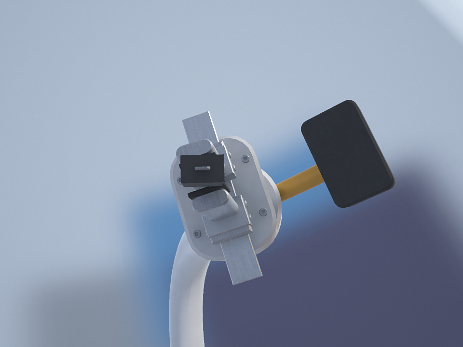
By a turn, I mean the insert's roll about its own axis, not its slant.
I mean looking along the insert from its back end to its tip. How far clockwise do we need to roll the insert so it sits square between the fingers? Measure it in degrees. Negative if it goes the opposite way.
15
